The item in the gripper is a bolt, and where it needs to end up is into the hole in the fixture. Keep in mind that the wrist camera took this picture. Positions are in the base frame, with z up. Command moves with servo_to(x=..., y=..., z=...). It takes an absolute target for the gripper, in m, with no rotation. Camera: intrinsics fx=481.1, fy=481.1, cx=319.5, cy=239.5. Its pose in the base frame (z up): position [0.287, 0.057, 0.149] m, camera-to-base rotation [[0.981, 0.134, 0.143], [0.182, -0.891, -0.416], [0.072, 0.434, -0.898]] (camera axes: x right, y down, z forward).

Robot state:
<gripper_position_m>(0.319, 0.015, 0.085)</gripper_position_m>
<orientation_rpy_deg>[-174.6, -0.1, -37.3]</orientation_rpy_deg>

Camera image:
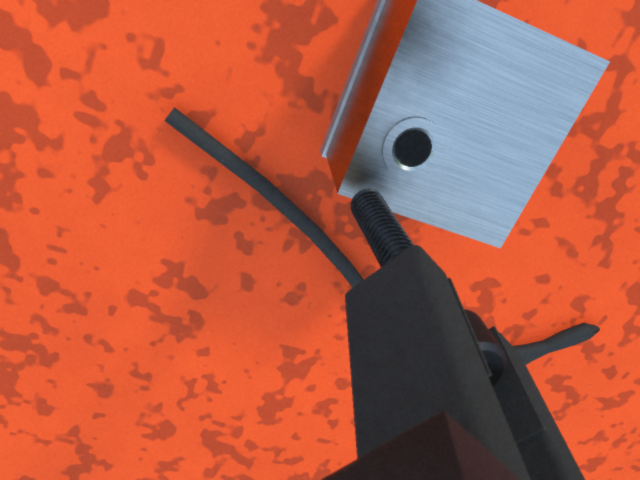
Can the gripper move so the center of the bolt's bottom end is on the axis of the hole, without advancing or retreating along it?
servo_to(x=0.329, y=0.027, z=0.085)
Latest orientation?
[-174.6, -0.1, -37.3]
